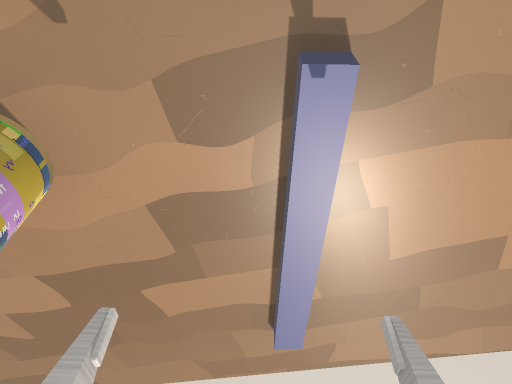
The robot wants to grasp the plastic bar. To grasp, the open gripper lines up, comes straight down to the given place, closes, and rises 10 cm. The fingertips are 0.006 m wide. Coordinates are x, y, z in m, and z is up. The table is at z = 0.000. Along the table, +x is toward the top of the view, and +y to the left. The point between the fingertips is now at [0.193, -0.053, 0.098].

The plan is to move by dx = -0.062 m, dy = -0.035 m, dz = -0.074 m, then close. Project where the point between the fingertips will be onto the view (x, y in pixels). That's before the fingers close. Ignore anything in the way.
[306, 266]

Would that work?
No
